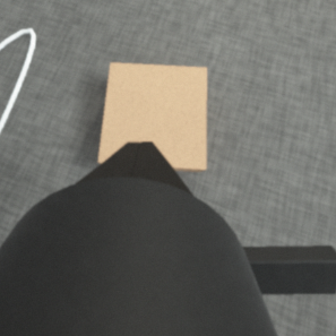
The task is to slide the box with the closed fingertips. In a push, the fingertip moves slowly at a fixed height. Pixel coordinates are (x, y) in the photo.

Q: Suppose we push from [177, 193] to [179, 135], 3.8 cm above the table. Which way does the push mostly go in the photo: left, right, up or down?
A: up

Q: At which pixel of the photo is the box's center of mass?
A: [155, 118]

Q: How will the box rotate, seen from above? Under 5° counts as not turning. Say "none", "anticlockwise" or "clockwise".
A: anticlockwise
